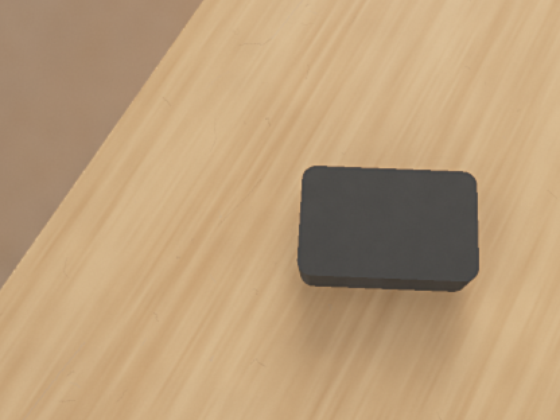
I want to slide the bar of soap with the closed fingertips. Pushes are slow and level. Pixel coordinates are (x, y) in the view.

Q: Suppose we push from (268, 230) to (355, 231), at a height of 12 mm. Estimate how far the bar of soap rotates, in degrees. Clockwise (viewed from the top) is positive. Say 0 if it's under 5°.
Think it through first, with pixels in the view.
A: In the view, it goes mostly right.
The center of mass is at (386, 229).
The push's line passes through the center of mass.
Pushing right, through the center of mass, slides it with almost no turn.
Answer: 0
